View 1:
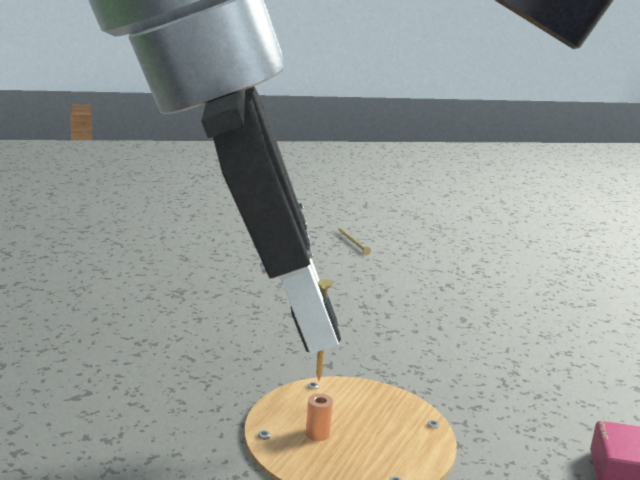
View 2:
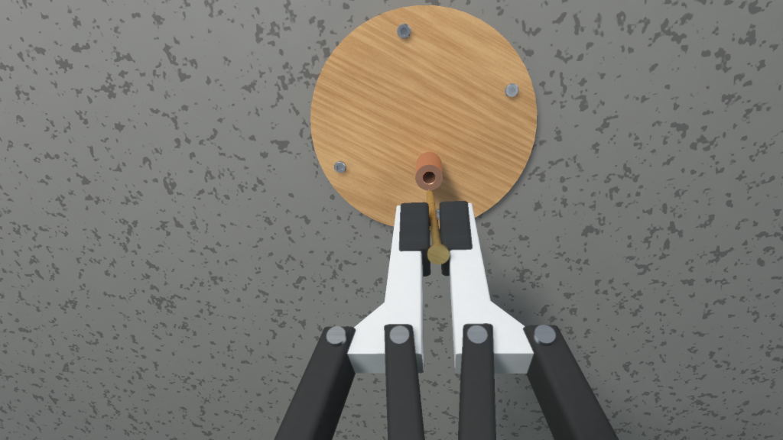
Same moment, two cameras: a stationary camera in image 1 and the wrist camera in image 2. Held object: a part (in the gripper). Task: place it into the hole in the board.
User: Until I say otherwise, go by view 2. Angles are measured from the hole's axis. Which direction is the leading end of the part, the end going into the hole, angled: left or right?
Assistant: left
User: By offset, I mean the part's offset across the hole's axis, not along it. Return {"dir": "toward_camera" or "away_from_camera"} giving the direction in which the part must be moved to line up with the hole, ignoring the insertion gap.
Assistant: {"dir": "toward_camera"}
